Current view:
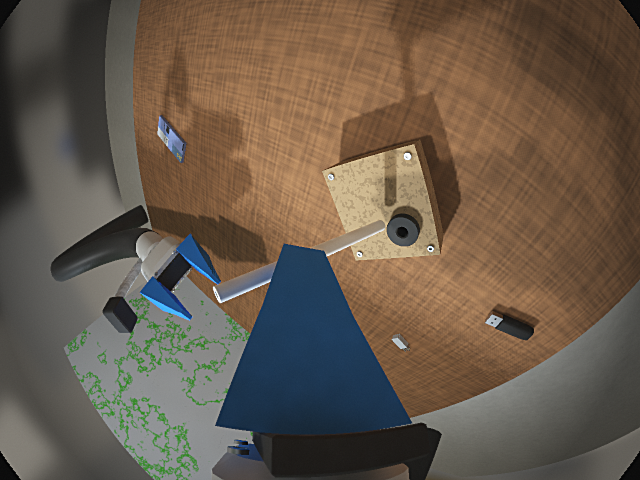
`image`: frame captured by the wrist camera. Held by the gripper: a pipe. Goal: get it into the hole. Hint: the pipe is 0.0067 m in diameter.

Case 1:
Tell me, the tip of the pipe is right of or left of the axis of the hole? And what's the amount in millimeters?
13.4 mm left

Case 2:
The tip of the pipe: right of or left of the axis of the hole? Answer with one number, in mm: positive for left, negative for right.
+13.4
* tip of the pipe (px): (380, 225)
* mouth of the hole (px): (402, 232)
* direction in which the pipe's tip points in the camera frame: [0.75, -0.29, 0.59]
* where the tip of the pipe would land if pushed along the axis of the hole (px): (383, 221)
